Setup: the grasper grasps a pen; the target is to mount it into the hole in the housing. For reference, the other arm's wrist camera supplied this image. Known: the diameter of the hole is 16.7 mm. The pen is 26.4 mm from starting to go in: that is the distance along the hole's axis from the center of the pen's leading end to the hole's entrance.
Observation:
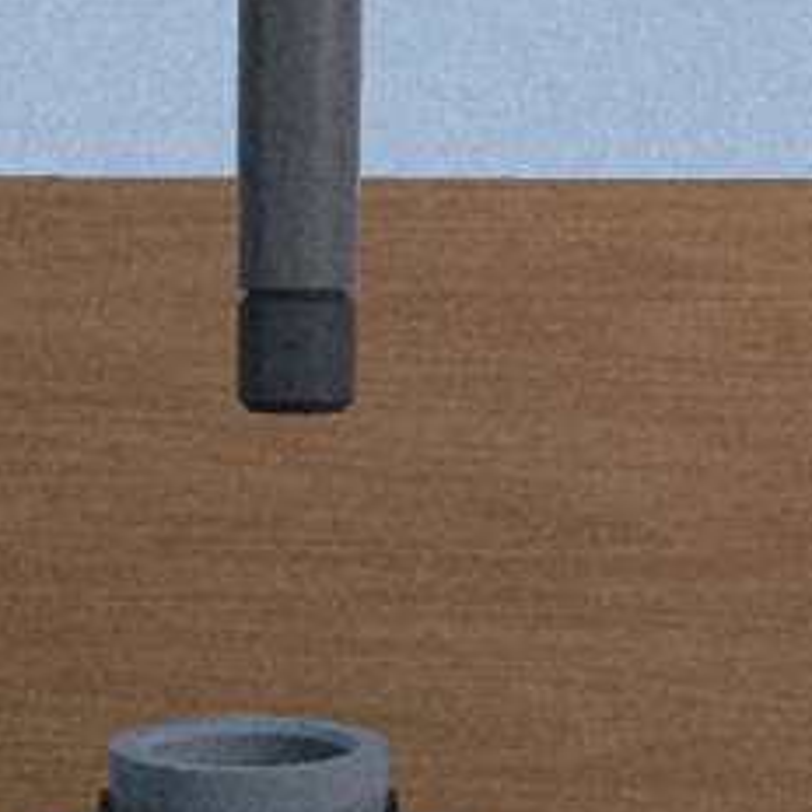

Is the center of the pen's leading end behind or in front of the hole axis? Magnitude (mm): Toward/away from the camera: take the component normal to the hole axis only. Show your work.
Leading end at (296, 412), hole at (248, 742)
Gap along the axis ≈ 26.4 mm
Pushed straight in, it lands at (294, 741)
Its miss has a component of 1.1 px away from the viewer
Scale that way ≈ 2.45 px/mm
Offset = 1.1 / 2.45 = 0.4 mm
=> behind, 0.4 mm
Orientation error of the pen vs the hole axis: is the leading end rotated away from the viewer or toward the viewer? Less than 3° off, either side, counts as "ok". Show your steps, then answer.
If it were straight, the pen would be seen about 88° from end-on
It's seen about 88° from end-on
Its tail end leans 88 - 88 = 0°
=> ok
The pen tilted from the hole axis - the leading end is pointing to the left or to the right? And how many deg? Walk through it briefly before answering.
Leading end at (296, 412)
20 mm back along its center line: (298, 142)
If it were straight, that would be at (297, 142)
The difference has a component of 1.0 px to the right
At about 13.15 px/mm, that's 1.0 / 13.15 = 0.1 mm
Its tail end leans asin(0.1 / 20) = 0° that way
=> 0°
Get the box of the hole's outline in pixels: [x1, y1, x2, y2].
[147, 723, 349, 763]
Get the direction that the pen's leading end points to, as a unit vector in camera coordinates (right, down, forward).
[0.00, 0.96, 0.27]
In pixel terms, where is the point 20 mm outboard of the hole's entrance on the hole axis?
(248, 495)
